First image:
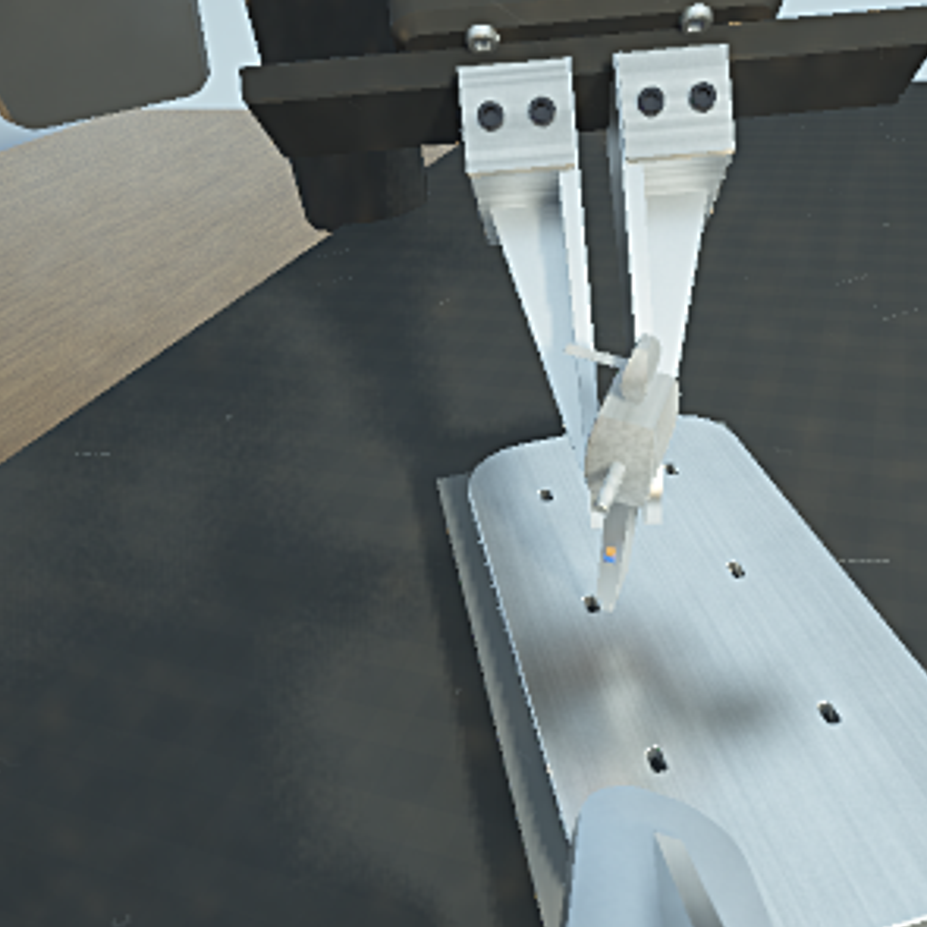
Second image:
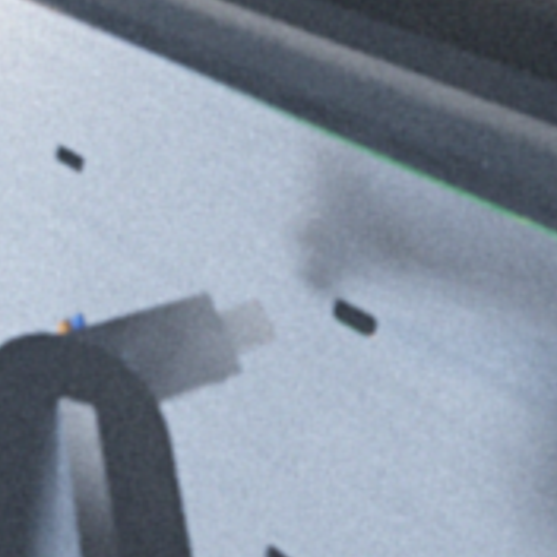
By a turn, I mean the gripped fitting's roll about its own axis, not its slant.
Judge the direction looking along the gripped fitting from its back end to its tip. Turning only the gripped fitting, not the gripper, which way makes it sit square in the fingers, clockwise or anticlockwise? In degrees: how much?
23 deg anticlockwise

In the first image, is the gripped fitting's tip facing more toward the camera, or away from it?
Away
